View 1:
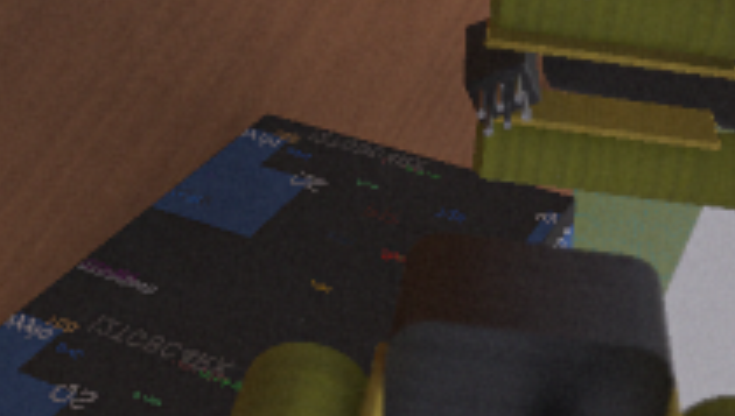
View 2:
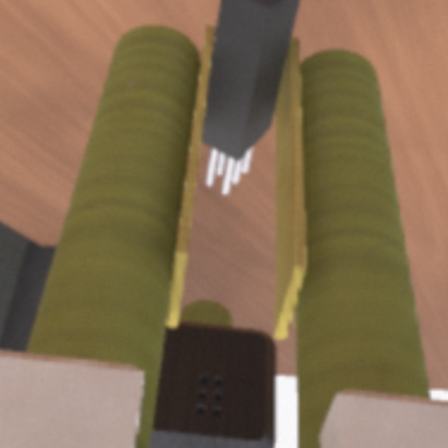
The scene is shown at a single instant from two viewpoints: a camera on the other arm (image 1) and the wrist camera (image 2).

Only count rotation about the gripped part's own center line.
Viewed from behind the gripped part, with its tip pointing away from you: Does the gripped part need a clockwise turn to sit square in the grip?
no
